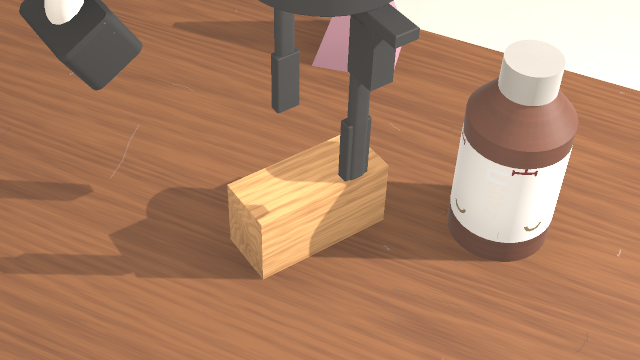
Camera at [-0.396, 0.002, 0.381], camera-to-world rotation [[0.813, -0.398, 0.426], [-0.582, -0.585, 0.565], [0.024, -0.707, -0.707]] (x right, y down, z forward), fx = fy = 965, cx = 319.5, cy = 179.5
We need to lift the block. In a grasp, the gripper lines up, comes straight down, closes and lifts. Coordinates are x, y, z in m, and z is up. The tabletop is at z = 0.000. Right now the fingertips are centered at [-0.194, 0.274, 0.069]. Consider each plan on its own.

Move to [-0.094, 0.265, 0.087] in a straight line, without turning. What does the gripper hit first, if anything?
The bottle

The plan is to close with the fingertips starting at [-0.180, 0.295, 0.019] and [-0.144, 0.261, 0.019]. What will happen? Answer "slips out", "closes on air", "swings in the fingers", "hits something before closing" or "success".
hits something before closing

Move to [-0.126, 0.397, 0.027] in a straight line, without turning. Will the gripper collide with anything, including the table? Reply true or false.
false

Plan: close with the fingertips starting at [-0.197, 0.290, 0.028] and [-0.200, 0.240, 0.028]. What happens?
A finger hits the block on the way in.

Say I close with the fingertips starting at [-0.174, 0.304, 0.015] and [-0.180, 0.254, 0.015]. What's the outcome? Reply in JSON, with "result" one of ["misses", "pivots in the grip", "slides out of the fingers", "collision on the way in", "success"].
{"result": "success"}

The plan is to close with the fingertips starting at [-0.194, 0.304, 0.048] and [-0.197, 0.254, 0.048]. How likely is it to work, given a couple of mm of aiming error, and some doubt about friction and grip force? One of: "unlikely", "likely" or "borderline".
unlikely

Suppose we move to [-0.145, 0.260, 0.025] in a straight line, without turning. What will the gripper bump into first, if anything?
The block
